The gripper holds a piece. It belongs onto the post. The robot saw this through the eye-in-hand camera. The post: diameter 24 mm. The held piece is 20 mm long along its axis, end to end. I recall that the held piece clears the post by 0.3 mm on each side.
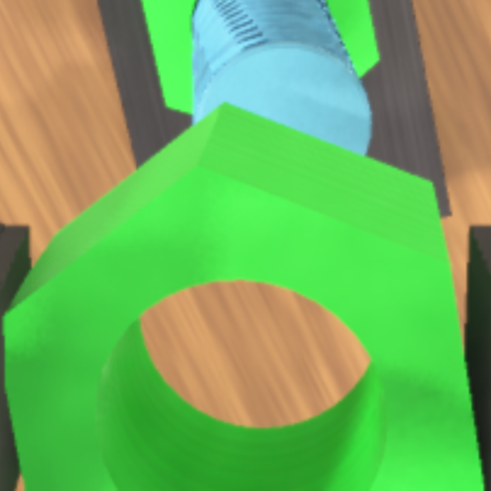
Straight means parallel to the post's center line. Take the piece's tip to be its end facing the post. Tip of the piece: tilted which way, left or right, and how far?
7.0° to the right

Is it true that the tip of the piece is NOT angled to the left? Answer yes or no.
yes

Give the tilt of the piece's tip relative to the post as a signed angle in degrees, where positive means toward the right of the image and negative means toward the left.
+7.0°

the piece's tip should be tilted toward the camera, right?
yes

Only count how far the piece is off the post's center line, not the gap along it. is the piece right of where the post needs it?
no

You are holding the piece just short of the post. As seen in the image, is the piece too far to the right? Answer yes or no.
No

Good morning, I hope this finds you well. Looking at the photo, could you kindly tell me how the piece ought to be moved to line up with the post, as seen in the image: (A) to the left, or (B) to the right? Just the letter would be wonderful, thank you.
B

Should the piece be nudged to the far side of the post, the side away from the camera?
No
